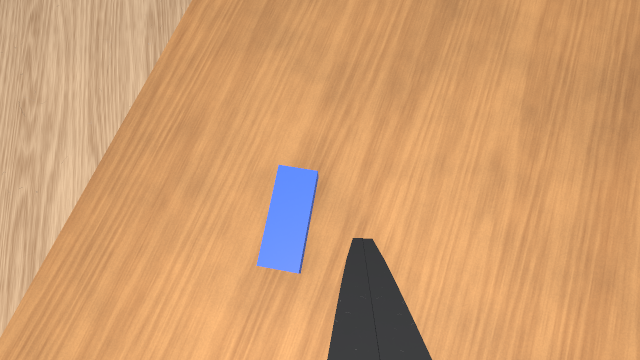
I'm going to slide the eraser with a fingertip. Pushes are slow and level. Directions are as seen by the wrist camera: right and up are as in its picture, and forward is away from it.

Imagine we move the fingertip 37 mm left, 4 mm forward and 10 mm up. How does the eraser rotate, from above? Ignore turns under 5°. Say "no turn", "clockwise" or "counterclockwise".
clockwise

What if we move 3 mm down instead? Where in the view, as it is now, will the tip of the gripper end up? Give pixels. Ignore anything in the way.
(361, 257)

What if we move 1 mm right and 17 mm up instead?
(364, 217)
